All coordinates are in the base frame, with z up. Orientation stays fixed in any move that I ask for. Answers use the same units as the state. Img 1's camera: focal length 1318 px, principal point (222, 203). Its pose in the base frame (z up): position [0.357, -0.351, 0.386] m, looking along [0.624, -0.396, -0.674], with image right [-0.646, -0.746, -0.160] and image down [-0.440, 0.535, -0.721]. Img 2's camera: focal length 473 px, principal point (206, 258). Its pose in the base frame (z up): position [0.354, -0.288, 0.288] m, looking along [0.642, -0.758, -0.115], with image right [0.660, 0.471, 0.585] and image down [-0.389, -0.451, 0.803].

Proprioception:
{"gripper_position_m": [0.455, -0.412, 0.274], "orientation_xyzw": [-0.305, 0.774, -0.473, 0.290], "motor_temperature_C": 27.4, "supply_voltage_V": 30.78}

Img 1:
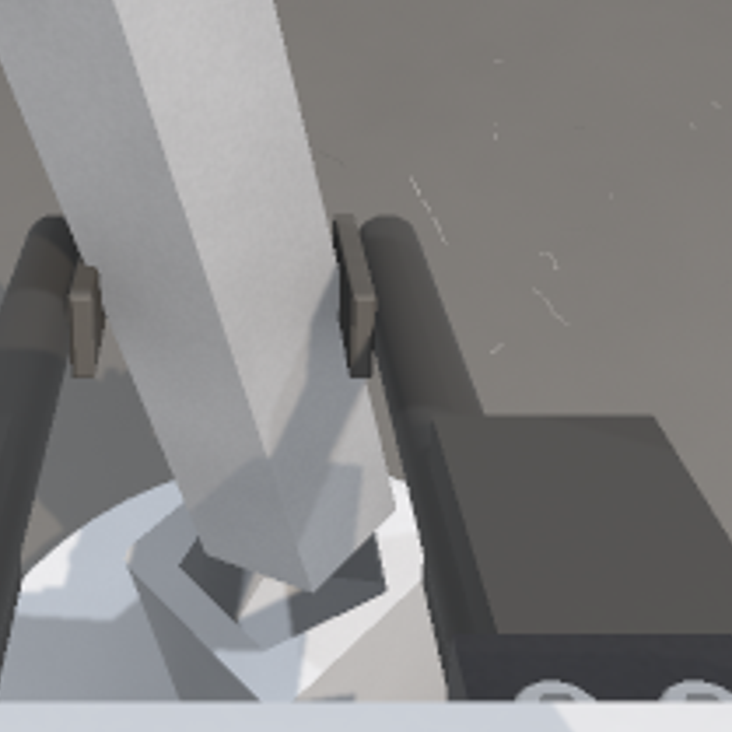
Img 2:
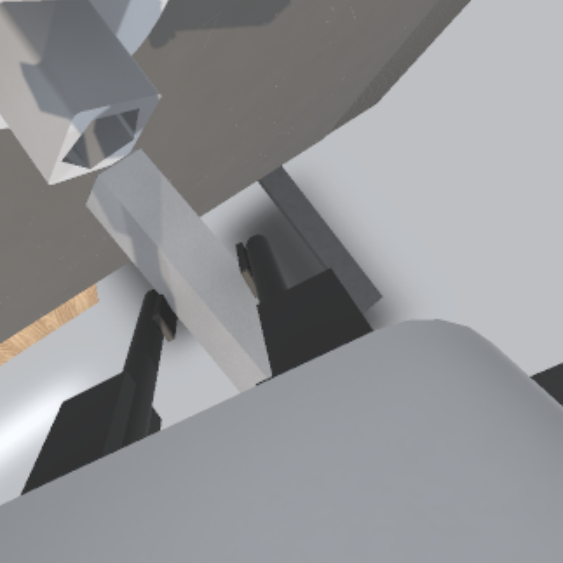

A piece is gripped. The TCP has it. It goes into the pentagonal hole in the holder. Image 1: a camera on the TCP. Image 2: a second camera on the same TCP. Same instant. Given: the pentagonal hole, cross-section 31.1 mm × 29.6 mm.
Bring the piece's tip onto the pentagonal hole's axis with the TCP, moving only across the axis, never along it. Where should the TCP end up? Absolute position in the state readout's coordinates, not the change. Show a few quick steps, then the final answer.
Now at [0.455, -0.412, 0.274]
Move by [0.004, 0.001, 0.000]
x: 0.455 + 0.004 = 0.459
y: -0.412 + 0.001 = -0.411
z: 0.274 + 0.000 = 0.274
=> [0.459, -0.411, 0.274]
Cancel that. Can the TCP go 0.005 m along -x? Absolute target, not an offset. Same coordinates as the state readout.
[0.450, -0.412, 0.274]
